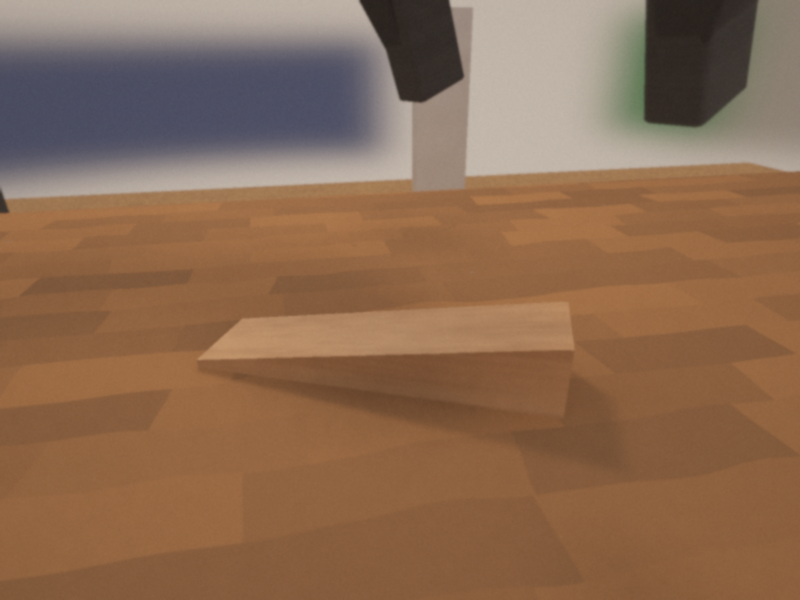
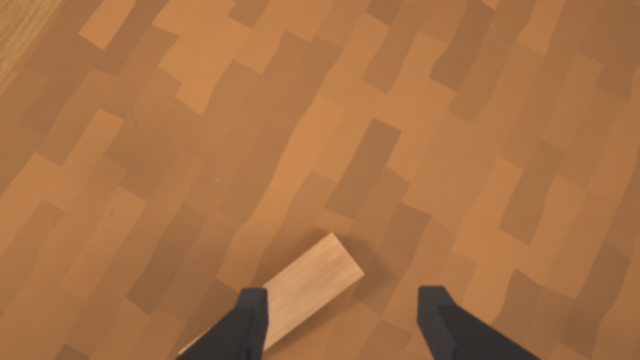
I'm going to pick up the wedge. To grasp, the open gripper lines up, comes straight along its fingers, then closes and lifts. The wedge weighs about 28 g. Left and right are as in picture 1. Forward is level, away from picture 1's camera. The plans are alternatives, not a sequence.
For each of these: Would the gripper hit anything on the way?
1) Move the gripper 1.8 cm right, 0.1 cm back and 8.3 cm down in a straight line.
Yes
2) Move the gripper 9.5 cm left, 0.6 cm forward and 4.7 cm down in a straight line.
No
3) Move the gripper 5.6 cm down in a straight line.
No
